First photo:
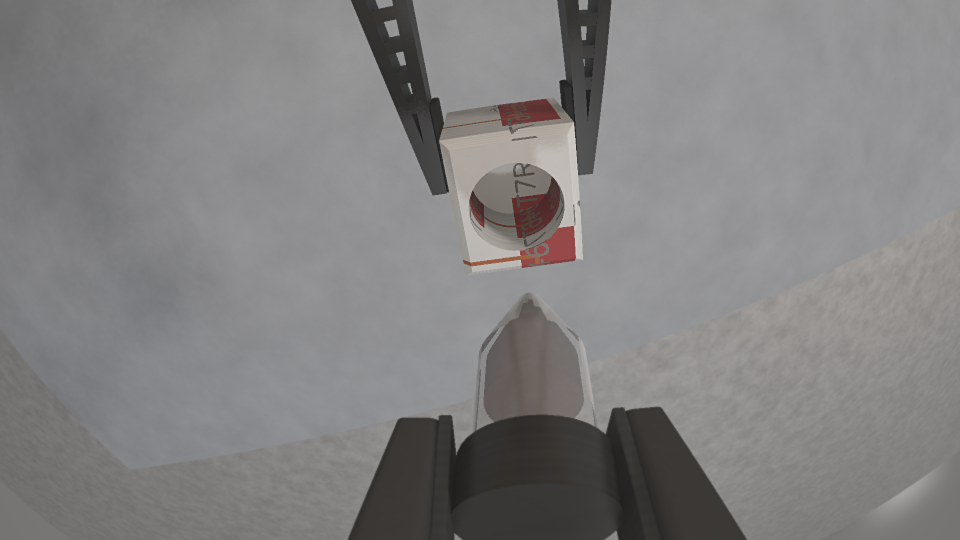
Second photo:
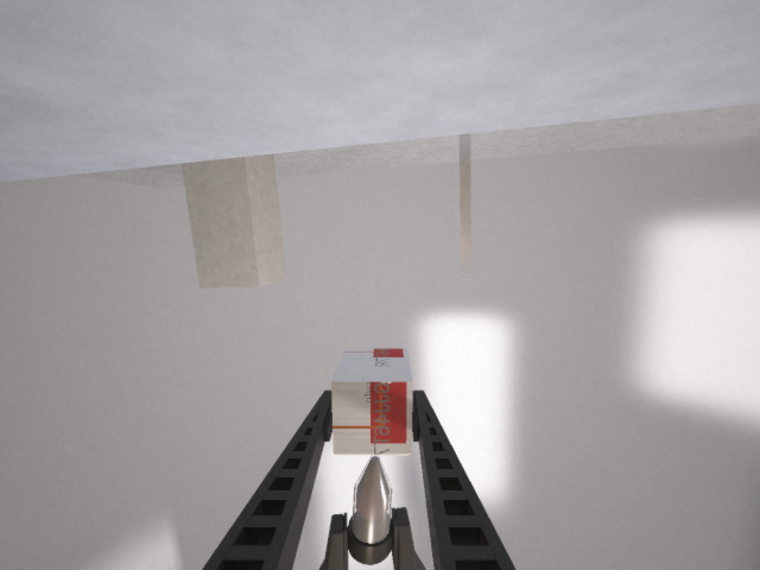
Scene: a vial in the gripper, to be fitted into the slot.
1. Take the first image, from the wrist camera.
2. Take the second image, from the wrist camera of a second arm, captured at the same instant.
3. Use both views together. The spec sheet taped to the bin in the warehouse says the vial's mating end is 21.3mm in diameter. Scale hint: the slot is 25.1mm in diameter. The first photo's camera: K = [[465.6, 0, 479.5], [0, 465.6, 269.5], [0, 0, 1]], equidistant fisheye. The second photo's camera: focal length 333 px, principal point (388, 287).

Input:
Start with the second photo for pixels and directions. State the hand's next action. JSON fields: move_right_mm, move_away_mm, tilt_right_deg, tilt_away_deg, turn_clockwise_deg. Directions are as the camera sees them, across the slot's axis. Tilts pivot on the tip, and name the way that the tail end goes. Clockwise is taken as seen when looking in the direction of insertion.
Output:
{"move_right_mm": -0.3, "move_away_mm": -12.7, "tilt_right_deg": 4, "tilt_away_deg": -1, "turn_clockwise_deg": 0}
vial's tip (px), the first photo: (529, 301)
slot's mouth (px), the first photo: (516, 208)
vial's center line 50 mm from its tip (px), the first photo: (536, 499)
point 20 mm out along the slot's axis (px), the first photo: (523, 245)
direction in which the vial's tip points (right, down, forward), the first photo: [0.06, -0.55, 0.83]
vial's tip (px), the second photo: (375, 457)
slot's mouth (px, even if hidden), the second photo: (374, 431)
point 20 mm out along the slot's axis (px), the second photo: (374, 467)
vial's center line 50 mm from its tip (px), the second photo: (370, 535)
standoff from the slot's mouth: 2.39 cm
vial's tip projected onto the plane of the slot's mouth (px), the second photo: (374, 417)
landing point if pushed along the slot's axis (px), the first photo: (521, 250)
